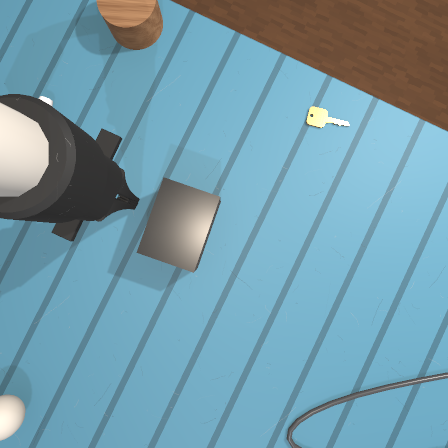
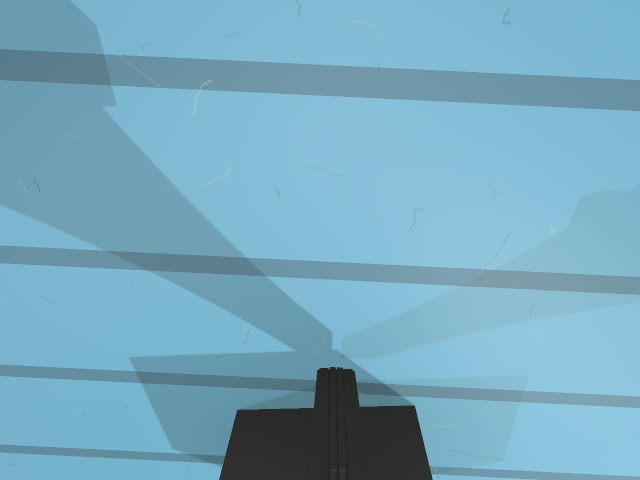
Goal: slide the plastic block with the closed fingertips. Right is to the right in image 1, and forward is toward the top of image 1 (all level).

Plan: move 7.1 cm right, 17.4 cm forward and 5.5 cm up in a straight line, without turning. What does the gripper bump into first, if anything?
Nothing
